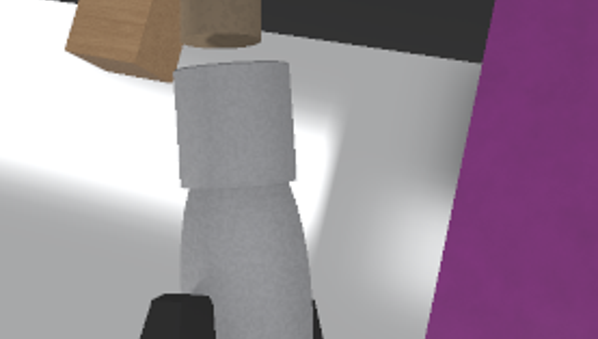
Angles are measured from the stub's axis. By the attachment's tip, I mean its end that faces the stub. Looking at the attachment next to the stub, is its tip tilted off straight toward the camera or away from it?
Its tip is tilted off toward the camera.
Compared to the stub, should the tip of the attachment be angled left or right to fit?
Right.
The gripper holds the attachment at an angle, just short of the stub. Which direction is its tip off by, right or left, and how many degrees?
Left, 3 degrees
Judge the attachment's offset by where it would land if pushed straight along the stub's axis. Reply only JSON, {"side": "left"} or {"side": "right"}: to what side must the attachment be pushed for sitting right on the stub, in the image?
{"side": "left"}
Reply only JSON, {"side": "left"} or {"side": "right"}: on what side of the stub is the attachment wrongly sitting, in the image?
{"side": "right"}
